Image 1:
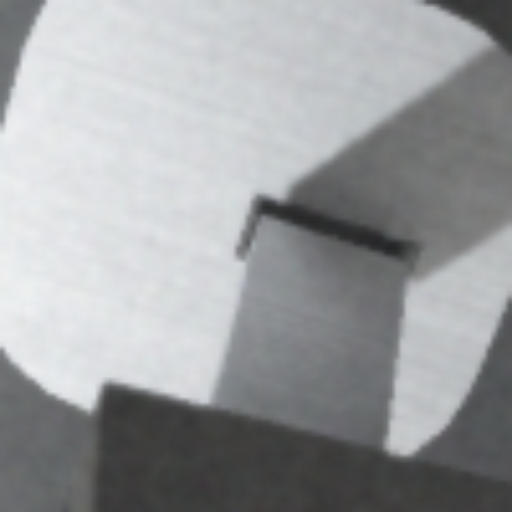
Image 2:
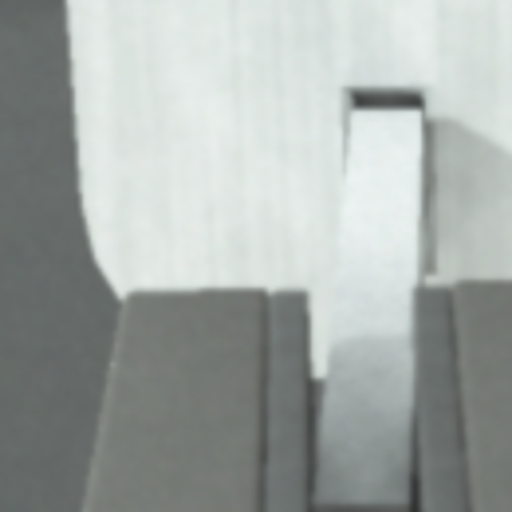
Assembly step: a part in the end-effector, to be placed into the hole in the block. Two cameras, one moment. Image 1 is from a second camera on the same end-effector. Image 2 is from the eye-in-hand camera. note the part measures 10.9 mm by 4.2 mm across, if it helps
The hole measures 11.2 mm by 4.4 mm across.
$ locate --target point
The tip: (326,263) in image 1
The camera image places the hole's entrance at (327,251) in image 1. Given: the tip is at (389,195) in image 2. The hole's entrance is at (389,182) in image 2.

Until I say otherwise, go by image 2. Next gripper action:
It's lined up and straight, so guide it straight in.
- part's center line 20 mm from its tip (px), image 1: (298,410)
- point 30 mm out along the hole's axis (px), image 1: (282,478)
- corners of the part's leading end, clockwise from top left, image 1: (261,214), (410,263), (391,312), (243,264)
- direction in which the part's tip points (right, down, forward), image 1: [0.14, -0.50, 0.86]
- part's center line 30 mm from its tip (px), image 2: (376,415)
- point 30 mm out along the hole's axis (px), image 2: (377,396)
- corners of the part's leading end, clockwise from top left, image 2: (352,110), (421,109), (425,277), (357,278)
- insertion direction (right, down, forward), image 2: [0.06, -0.38, 0.92]
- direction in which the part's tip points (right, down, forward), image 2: [0.06, -0.38, 0.92]
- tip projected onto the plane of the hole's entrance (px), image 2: (389,183)
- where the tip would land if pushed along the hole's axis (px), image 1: (328,251)
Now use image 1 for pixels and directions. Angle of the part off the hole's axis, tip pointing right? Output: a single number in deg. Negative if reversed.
0
